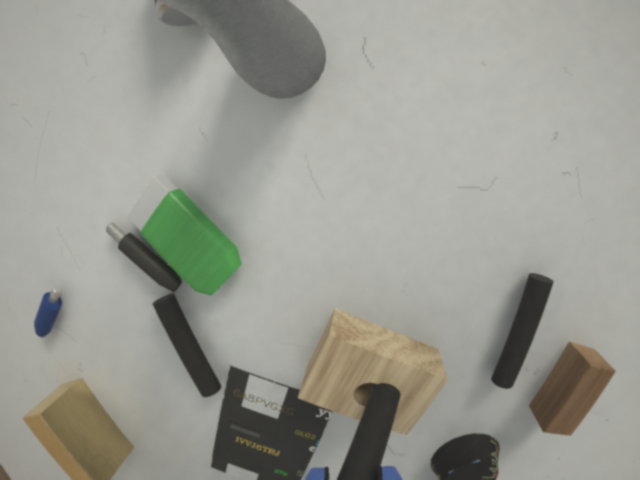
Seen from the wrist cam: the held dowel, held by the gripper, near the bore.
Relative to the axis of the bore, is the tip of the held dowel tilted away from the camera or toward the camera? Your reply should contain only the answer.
Toward
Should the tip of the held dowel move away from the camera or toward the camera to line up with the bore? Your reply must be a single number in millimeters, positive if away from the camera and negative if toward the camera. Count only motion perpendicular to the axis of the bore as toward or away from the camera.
+1.7
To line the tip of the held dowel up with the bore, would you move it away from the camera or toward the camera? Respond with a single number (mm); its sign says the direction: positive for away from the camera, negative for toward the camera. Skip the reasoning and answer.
+1.7
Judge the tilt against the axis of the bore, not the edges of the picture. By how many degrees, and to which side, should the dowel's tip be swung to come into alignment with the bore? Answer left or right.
14.5 degrees, left
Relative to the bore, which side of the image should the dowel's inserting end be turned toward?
Left
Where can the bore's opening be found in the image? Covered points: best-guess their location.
(369, 395)
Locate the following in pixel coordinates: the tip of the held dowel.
(385, 393)
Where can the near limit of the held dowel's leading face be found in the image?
(385, 383)
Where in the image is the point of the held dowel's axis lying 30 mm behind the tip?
(363, 459)
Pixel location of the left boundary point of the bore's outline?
(353, 395)
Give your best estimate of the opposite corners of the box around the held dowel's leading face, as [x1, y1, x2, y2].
[371, 383, 400, 403]
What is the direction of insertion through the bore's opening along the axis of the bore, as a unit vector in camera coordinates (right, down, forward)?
[0.12, -0.24, 0.96]
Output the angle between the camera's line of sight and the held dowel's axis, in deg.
48.0°
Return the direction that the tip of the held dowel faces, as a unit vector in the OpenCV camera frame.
[0.35, -0.37, 0.86]
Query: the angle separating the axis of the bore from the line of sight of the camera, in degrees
39.0°
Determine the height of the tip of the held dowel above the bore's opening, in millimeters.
1.7 mm
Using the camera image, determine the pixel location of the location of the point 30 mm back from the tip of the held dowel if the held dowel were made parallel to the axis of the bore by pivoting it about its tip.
(388, 453)
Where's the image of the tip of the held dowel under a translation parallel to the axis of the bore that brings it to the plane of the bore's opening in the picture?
(385, 390)
